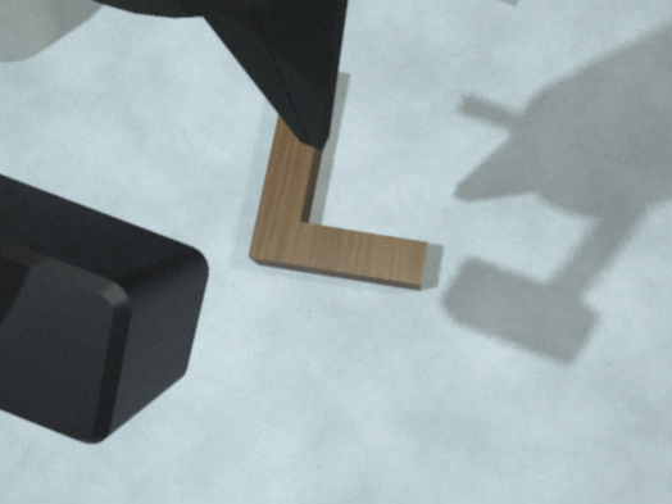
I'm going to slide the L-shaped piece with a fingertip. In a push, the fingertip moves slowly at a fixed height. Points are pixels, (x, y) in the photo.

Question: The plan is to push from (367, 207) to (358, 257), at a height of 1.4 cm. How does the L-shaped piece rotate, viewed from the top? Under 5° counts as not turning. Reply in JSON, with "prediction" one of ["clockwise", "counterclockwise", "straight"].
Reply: {"prediction": "clockwise"}

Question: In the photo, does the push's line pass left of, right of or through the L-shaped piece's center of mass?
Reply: Right of it

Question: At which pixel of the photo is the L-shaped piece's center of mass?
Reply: (319, 198)

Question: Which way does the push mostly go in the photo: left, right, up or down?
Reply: down
